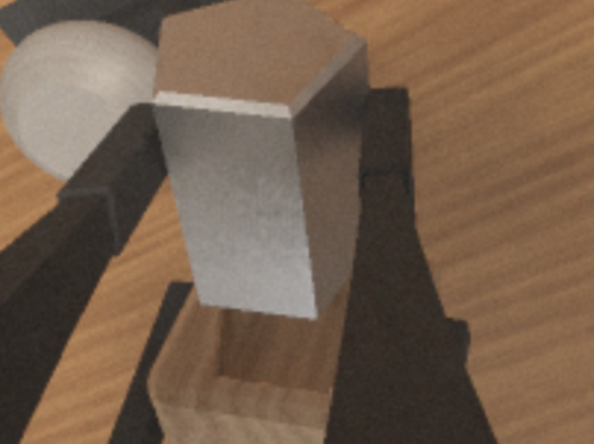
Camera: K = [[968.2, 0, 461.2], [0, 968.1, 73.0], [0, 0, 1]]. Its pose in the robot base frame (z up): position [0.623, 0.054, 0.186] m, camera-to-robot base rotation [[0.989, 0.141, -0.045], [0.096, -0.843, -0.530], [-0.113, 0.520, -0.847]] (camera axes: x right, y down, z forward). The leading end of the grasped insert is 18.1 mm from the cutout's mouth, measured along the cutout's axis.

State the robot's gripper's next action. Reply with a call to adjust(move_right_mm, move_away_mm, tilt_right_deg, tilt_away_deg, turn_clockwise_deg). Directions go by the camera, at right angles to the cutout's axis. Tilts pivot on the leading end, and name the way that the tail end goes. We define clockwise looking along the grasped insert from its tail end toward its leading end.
adjust(0.1, 0.0, -1, 1, 2)

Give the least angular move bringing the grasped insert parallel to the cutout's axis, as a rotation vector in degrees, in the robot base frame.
[-1, 0, 2]

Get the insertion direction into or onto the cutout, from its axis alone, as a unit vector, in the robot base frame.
[0.10, -0.99, -0.11]

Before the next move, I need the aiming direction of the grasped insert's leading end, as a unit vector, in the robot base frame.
[0.07, -0.99, -0.12]
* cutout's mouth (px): (295, 319)
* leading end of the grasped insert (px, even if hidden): (282, 253)
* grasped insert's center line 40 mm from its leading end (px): (256, 74)
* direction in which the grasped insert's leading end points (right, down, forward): [-0.02, 0.78, 0.62]
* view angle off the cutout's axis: 39°
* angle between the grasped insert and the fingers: 68°
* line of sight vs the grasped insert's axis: 42°
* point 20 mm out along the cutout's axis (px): (281, 245)
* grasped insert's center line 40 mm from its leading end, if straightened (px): (249, 71)
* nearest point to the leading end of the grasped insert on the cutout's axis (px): (283, 253)
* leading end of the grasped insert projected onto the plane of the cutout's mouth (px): (295, 319)
